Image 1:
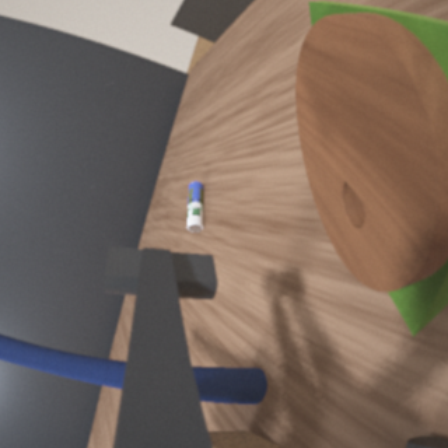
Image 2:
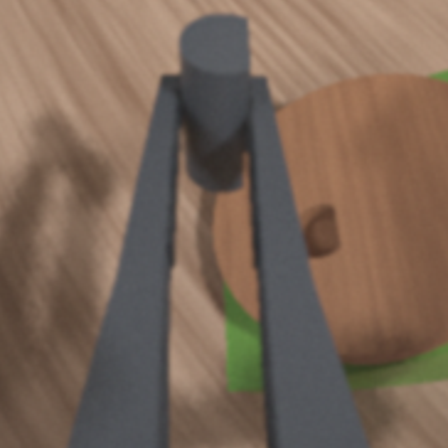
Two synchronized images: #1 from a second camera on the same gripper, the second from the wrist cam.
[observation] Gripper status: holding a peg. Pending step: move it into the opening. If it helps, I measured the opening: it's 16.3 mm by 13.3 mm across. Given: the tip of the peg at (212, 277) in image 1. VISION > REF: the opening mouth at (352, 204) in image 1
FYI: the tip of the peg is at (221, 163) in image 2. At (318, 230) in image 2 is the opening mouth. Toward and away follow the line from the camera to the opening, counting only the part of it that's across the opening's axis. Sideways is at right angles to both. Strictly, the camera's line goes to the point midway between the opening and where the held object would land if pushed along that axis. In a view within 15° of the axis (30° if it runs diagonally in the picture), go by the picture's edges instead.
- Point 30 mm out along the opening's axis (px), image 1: (268, 226)
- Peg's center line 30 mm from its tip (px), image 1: (114, 269)
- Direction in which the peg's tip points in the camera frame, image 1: [0.98, 0.10, 0.14]
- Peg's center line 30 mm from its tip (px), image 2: (223, 52)
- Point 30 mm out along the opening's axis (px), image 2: (287, 174)
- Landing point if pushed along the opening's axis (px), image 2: (290, 262)
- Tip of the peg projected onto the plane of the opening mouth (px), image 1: (360, 238)
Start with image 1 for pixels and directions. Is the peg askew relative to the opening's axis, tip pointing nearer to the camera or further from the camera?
Further
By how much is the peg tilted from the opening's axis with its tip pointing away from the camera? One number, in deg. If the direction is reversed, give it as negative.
15
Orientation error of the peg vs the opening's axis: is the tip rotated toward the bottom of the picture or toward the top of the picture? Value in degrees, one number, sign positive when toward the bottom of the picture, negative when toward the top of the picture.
16
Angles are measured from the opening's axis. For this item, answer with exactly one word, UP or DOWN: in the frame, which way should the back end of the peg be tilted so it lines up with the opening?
DOWN
